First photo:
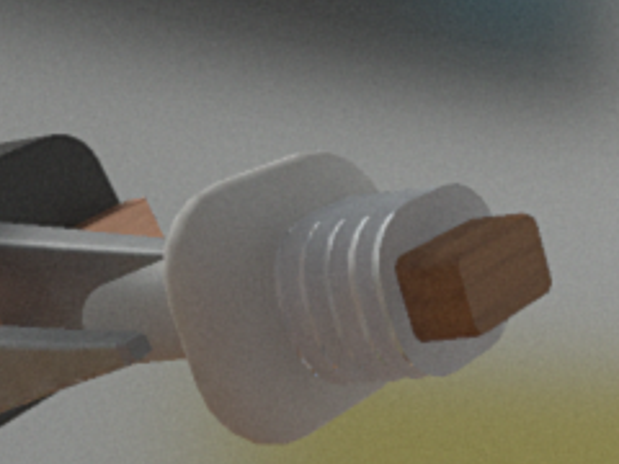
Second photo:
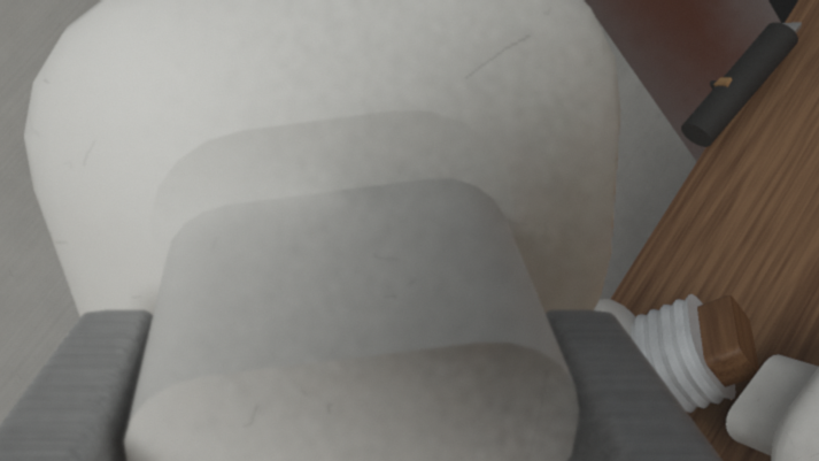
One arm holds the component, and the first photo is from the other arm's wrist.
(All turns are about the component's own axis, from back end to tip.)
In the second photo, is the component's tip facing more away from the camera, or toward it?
away
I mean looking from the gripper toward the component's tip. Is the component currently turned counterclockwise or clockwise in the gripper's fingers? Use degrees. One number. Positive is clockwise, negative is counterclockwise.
-7
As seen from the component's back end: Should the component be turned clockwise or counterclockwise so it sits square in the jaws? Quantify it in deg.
7 deg clockwise
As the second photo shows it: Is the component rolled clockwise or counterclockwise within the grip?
counterclockwise
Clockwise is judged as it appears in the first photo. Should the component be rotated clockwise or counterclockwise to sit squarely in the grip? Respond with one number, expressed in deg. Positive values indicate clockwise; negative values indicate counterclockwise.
-7
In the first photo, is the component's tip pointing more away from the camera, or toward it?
toward
